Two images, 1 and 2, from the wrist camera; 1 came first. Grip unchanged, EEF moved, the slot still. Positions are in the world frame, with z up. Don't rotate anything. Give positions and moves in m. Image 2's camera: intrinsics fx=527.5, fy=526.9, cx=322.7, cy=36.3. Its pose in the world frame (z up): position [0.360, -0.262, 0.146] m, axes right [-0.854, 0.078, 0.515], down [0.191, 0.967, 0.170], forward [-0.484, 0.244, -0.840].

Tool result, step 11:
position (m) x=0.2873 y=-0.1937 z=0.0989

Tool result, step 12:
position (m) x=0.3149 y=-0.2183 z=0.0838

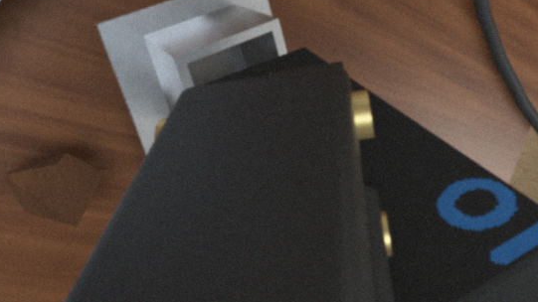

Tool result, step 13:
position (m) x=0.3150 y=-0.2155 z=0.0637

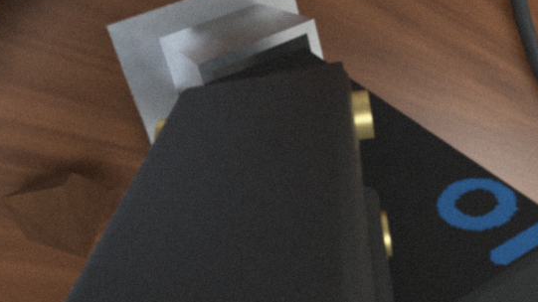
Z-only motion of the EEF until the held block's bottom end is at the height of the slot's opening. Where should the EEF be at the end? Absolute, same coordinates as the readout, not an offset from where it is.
x=0.3150 y=-0.2155 z=0.0600
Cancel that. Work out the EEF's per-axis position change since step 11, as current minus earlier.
x=0.0277 y=-0.0218 z=-0.0352
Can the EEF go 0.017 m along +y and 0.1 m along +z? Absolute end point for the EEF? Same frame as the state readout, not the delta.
x=0.3150 y=-0.1985 z=0.1637
